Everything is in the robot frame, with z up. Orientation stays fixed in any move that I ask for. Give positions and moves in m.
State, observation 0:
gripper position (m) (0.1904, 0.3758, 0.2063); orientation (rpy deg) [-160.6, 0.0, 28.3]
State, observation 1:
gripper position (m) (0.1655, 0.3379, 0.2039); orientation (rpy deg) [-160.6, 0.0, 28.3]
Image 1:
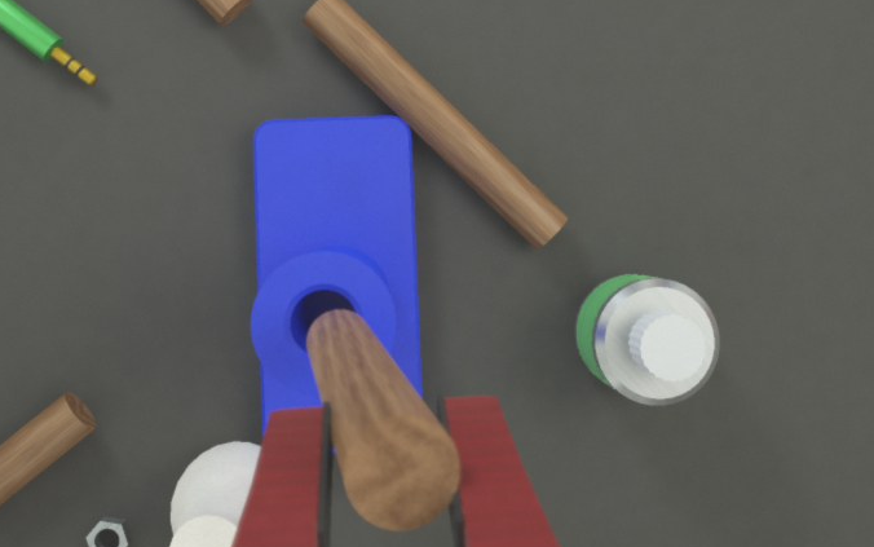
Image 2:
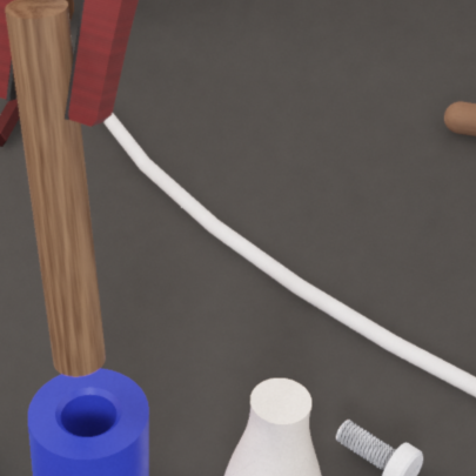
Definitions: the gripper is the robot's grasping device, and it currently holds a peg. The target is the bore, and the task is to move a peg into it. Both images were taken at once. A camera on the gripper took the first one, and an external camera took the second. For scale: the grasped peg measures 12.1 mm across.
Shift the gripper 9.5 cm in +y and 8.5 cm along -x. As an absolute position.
(0.0805, 0.4329, 0.2039)
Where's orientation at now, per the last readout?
[-160.6, 0.0, 28.3]
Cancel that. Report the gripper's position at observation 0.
(0.1904, 0.3758, 0.2063)
